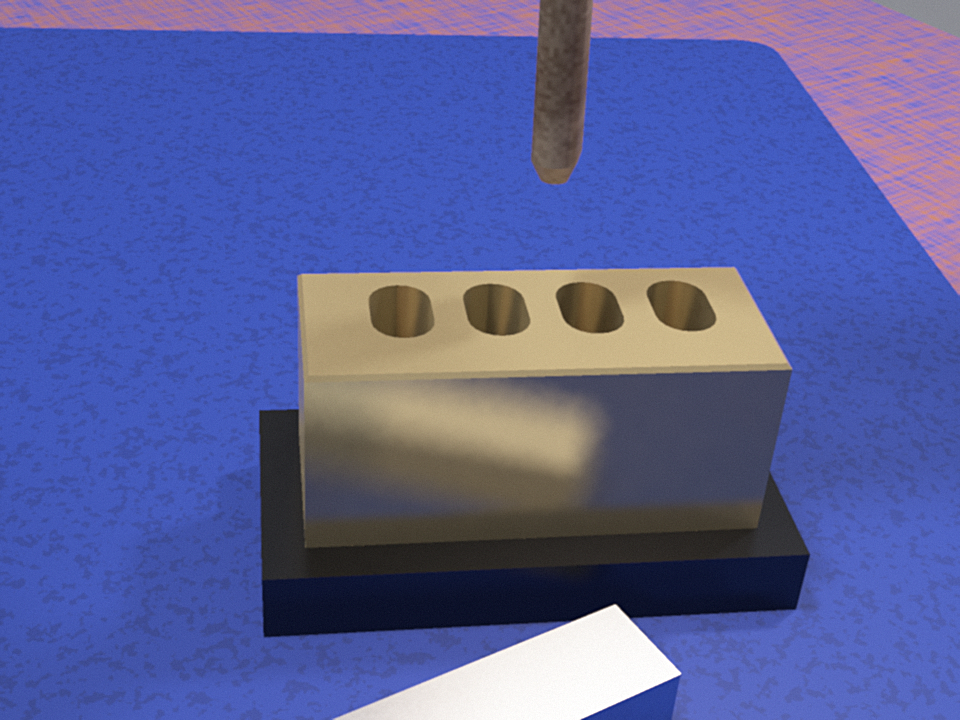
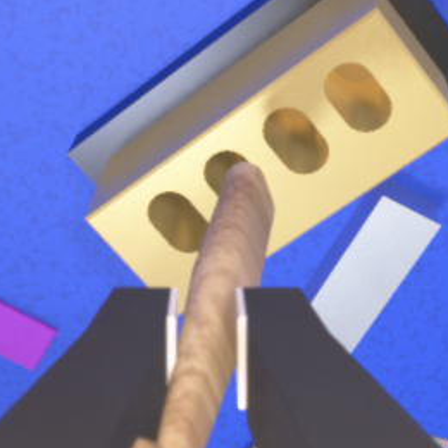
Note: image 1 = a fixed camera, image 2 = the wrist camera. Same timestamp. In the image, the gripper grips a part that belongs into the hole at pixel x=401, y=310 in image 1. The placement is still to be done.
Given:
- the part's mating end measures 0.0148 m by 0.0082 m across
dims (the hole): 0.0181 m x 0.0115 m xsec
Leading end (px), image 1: (555, 175)
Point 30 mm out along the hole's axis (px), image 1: (406, 161)
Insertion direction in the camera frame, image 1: [-0.06, 0.83, 0.56]
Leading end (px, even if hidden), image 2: (252, 188)
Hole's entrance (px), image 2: (179, 222)
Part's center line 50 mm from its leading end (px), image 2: (222, 293)
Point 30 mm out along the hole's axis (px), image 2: (166, 285)
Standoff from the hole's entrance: 24.6 mm
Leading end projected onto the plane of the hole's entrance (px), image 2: (255, 143)
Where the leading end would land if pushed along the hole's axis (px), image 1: (543, 293)
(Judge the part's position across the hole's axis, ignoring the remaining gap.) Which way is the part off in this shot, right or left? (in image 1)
It's off to the right.
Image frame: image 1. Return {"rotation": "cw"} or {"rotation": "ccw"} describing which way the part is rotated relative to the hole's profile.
{"rotation": "cw"}
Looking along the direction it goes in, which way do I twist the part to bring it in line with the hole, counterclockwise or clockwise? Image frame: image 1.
Twist it 19° counterclockwise.
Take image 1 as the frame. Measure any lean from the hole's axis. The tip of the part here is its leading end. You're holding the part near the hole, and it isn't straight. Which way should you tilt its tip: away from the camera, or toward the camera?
away
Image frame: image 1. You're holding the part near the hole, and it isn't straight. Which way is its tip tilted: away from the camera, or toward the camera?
toward
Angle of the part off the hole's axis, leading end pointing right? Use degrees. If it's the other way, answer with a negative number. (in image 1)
2
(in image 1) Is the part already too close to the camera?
No
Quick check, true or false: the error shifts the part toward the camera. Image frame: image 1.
False
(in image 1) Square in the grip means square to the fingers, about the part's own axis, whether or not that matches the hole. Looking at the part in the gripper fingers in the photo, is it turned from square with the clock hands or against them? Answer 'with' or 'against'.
against
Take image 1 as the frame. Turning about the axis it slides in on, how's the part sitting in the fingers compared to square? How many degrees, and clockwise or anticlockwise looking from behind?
19 degrees anticlockwise
